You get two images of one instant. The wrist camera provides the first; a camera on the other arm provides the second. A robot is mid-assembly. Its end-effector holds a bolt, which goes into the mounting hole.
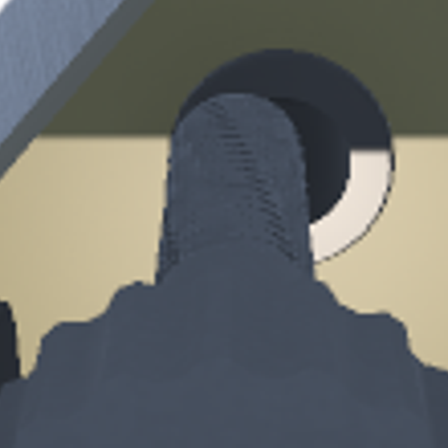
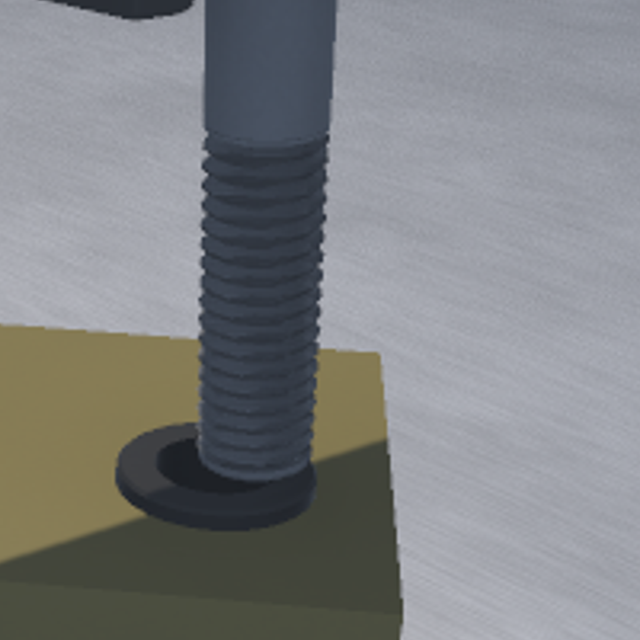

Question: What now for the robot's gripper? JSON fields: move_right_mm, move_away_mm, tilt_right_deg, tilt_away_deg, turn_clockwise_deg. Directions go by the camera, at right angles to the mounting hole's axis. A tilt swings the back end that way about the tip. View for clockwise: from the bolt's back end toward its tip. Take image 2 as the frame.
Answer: {"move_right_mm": -3.7, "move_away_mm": -1.7, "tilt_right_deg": 3, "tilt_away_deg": 1, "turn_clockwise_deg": 0}
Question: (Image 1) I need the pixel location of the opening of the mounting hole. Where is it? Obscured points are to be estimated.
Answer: (280, 165)
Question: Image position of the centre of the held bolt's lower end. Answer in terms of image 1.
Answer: (236, 153)
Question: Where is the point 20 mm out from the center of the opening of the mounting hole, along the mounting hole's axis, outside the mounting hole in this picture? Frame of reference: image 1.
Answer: (272, 247)
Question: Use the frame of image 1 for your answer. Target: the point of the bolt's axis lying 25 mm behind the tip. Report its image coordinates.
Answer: (235, 267)
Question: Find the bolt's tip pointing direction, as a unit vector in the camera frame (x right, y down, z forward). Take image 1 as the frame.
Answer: [-0.05, -0.31, 0.95]
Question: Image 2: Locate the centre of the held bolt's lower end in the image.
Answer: (254, 456)
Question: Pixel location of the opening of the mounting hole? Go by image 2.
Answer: (216, 464)
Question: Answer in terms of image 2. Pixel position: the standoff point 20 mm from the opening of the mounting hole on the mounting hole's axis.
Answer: (233, 277)
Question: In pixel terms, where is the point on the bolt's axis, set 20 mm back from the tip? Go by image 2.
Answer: (261, 269)
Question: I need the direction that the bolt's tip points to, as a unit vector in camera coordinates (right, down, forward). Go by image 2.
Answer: [0.02, 0.83, 0.55]
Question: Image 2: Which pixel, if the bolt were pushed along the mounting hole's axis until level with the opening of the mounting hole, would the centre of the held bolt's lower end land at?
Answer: (254, 460)
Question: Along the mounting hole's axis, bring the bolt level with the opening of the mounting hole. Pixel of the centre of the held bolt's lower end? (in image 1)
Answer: (237, 151)
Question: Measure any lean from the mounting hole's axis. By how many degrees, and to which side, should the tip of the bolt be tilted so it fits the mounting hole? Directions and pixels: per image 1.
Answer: 3° to the right
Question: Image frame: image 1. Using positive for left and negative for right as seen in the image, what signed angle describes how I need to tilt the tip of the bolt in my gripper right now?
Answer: -3°
